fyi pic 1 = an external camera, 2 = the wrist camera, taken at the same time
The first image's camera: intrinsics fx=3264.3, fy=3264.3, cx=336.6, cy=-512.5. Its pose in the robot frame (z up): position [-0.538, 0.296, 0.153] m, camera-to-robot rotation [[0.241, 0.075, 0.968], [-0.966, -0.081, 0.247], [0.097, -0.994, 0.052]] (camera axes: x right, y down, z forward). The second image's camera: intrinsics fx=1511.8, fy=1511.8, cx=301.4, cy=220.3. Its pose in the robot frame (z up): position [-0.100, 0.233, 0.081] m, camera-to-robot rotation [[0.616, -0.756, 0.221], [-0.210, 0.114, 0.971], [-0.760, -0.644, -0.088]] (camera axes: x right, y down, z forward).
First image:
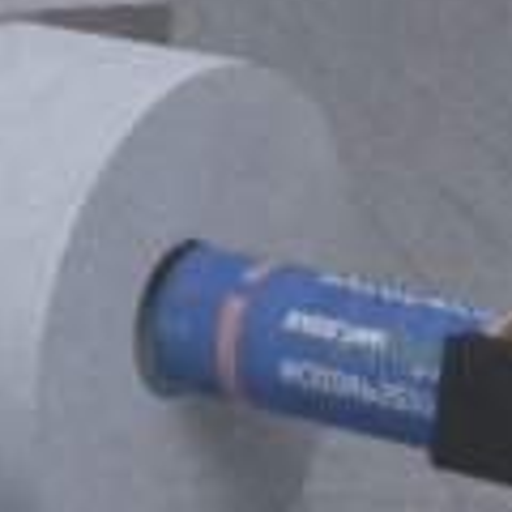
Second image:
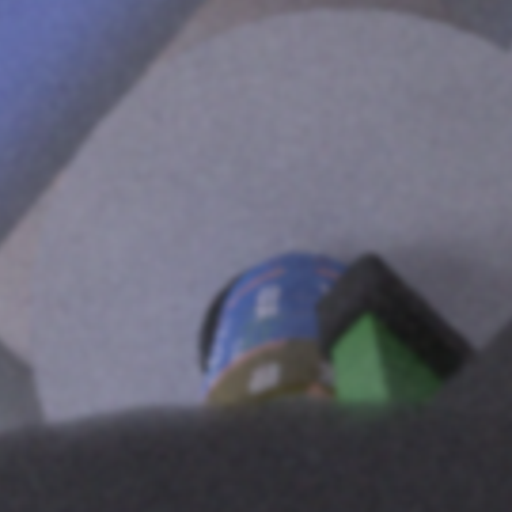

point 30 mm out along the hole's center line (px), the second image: (284, 407)
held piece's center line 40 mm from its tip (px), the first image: (423, 370)
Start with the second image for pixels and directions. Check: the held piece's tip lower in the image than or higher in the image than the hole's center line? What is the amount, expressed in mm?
higher, 2.3 mm
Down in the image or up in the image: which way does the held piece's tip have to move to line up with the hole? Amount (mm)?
down, 2.3 mm
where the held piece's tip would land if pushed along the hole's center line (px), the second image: (301, 331)
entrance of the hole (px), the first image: (180, 319)
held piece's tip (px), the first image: (193, 316)
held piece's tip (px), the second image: (301, 331)
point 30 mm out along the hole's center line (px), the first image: (351, 359)
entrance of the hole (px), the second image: (287, 348)
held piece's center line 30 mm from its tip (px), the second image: (301, 387)
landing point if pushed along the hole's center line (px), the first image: (192, 316)
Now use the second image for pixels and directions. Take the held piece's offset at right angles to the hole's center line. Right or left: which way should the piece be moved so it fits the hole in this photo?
left
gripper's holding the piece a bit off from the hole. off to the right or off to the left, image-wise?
to the right
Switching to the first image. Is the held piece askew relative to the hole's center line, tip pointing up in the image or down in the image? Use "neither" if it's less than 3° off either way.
neither
